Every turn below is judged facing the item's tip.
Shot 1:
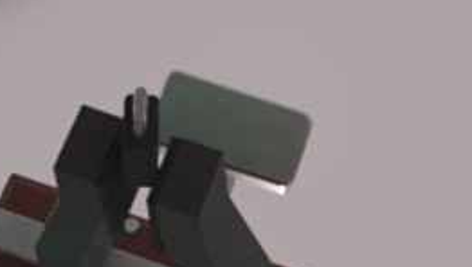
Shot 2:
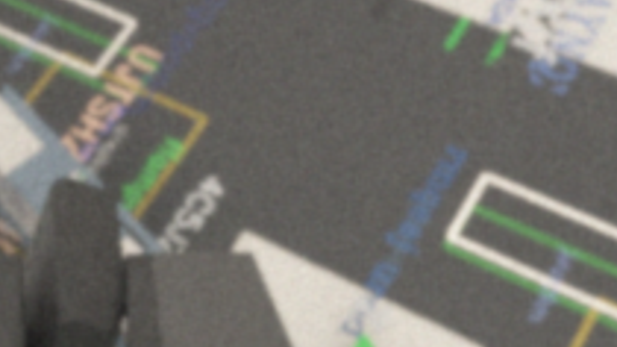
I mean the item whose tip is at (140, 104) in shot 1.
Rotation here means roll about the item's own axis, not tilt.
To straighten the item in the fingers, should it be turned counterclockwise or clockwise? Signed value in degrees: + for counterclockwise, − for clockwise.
-19
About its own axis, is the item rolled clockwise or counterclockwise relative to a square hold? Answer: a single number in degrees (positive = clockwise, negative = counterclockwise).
-19
